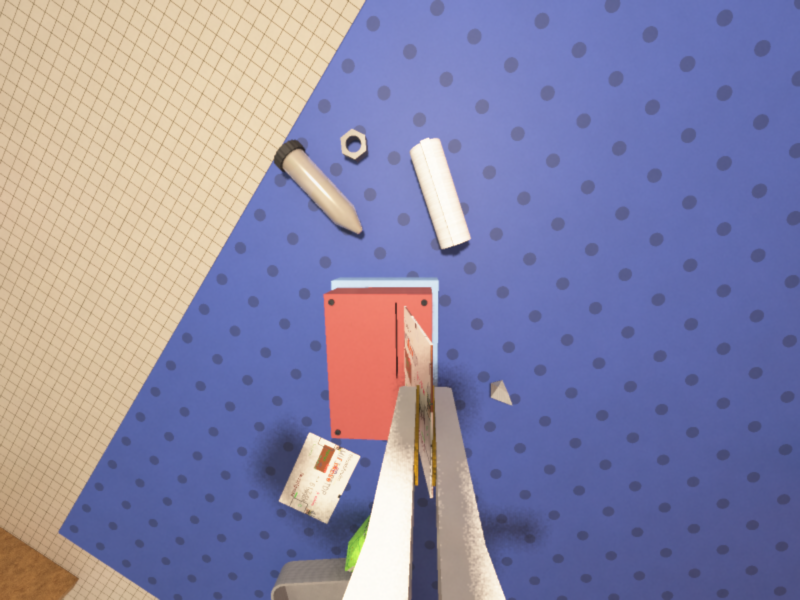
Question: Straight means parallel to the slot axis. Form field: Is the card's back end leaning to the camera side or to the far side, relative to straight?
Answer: The back end leans 4.7° to the camera side.
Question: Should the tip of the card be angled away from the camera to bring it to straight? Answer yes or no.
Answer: no
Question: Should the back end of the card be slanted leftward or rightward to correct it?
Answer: It should be slanted leftward.
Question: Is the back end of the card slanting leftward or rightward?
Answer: It slants rightward.
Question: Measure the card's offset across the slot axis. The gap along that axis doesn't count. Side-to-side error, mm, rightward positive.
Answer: 6.7 mm
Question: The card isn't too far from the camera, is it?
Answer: No, it isn't.
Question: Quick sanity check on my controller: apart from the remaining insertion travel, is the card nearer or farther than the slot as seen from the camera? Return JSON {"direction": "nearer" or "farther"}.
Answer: {"direction": "nearer"}
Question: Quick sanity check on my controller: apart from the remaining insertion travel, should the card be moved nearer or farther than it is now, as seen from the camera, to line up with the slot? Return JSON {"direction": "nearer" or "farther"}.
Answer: {"direction": "farther"}
